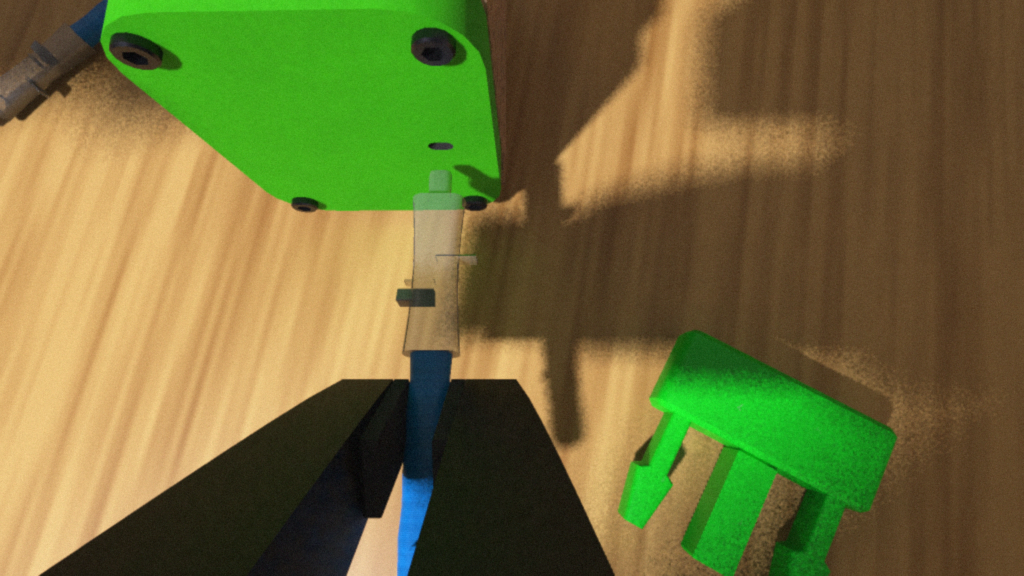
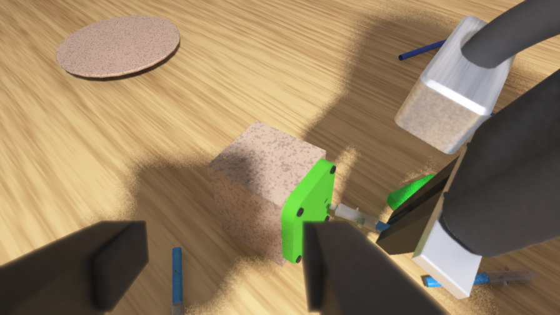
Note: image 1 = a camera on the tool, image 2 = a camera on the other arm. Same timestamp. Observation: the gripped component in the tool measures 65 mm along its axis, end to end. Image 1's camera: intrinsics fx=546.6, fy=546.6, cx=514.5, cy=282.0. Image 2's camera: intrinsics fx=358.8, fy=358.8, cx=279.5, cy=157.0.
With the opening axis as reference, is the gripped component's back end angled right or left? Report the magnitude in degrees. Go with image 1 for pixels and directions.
left, 1°
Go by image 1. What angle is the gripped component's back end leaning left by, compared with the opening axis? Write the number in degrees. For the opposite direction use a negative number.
1
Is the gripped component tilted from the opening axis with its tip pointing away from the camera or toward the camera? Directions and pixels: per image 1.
away
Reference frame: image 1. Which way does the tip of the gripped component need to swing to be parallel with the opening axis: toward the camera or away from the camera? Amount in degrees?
toward, 8°
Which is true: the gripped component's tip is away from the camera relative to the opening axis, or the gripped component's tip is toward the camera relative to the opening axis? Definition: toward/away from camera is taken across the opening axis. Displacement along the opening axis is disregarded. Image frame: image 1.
away
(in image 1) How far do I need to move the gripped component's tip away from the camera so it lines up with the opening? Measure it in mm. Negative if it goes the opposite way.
-2.6
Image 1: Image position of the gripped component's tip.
(441, 173)
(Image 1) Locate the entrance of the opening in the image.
(440, 146)
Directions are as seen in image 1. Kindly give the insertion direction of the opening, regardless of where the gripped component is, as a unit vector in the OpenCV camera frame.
[0.00, -0.97, 0.22]
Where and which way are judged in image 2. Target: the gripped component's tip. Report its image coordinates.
(330, 206)
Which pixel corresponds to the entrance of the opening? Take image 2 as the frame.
(326, 200)
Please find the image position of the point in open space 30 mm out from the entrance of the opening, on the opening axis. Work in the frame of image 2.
(372, 224)
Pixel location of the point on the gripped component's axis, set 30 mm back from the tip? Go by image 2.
(378, 225)
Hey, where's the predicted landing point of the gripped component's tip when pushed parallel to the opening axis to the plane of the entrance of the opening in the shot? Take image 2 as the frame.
(325, 203)
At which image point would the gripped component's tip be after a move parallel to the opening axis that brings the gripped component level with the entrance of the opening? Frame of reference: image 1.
(441, 153)
